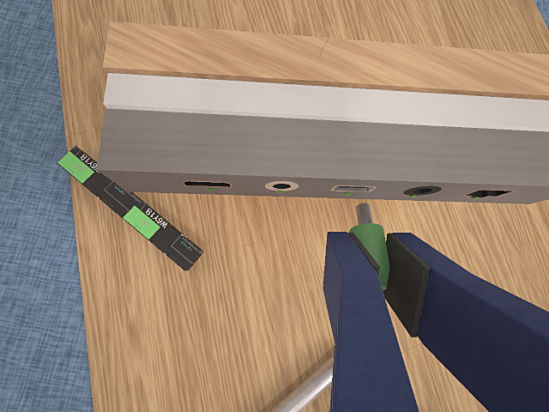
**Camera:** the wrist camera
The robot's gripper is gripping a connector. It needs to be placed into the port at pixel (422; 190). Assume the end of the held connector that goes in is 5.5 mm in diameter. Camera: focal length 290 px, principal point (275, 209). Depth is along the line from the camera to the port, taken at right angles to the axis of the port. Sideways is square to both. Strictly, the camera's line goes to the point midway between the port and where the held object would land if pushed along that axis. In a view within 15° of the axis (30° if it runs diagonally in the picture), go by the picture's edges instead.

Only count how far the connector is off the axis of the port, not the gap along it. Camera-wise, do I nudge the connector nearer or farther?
nearer

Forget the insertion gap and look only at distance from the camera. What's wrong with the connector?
Too far from the camera.

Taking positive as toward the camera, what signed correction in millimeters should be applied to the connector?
+7.4 mm

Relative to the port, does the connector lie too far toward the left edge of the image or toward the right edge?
It lies too far toward the left edge.

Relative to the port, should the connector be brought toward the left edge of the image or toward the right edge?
It should be brought toward the right edge.

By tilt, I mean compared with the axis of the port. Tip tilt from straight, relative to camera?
16° away from the camera.

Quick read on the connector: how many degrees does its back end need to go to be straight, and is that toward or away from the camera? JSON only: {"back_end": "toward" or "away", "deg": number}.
{"back_end": "away", "deg": 16}

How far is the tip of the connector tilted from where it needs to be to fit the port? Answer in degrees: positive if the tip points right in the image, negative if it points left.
-5°

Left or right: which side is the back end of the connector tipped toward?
Right

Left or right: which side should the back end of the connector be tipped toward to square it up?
Left
